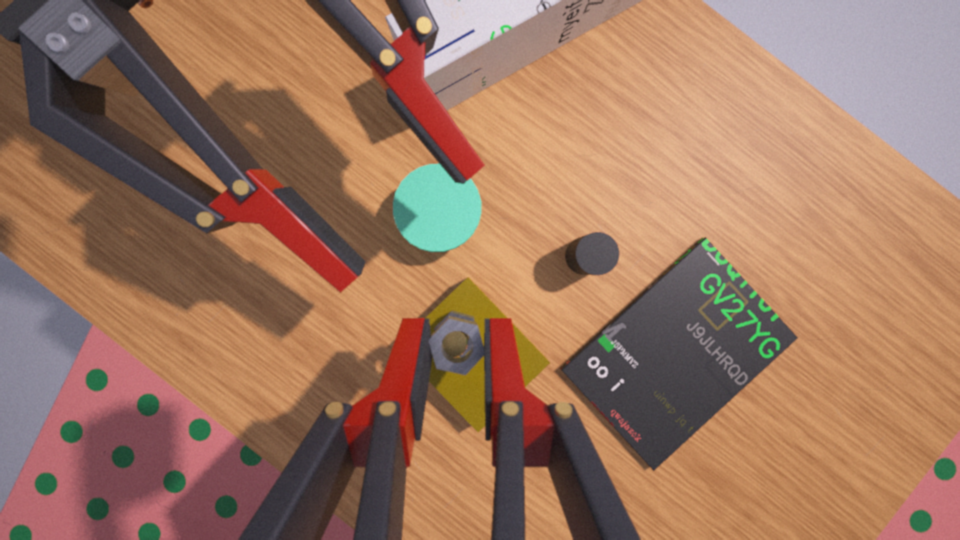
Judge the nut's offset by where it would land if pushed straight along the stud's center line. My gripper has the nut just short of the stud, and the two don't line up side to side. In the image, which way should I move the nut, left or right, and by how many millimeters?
Left, 2.0 mm
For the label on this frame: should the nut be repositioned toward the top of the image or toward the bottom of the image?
Bottom
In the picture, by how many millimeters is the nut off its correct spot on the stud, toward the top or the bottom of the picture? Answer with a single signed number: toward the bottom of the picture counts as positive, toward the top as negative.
-1.5 mm
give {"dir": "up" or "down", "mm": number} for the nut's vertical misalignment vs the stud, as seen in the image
{"dir": "up", "mm": 1.5}
